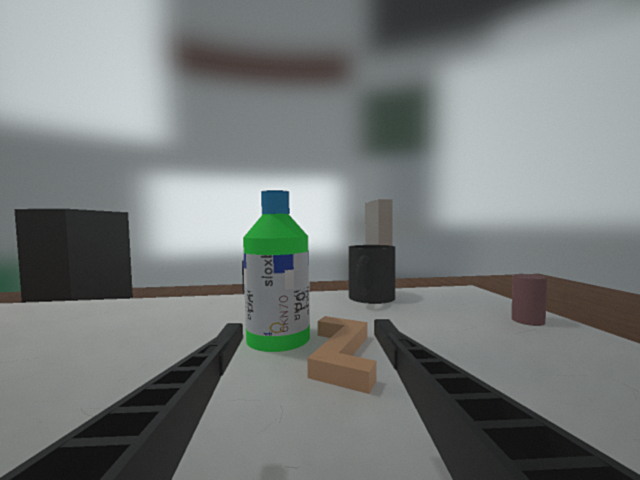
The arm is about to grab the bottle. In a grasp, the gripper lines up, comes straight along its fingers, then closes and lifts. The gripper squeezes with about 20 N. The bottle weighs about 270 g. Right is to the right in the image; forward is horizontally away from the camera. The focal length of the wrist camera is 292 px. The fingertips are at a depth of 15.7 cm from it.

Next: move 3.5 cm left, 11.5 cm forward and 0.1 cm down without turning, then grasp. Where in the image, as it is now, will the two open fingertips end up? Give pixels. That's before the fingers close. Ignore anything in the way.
(238, 286) and (313, 284)

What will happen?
It slips out as the fingers close.

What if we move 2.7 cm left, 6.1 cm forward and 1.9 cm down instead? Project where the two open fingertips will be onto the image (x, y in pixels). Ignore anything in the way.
(229, 325) and (322, 323)

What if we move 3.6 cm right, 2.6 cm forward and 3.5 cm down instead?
(313, 368) and (422, 365)

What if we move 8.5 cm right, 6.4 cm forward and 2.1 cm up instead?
(378, 270) and (470, 268)

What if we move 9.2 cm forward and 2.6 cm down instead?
(272, 320) and (354, 318)
